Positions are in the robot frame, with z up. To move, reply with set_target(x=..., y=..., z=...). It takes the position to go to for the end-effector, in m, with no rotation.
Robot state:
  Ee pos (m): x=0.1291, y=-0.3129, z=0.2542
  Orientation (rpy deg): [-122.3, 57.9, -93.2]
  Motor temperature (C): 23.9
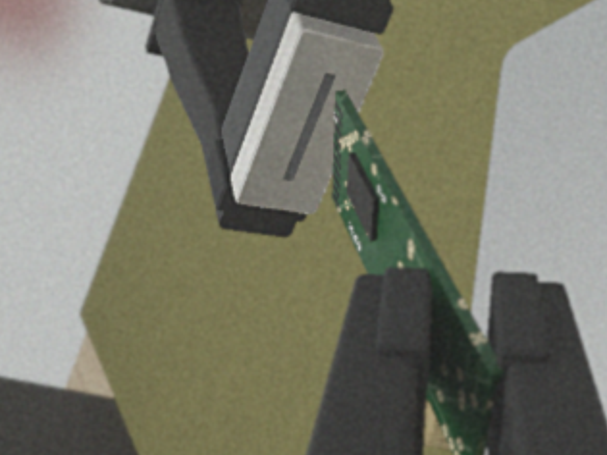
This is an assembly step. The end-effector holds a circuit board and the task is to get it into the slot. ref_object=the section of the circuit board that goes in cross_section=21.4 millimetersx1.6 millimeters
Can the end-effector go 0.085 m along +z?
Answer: set_target(x=0.1291, y=-0.3129, z=0.3392)
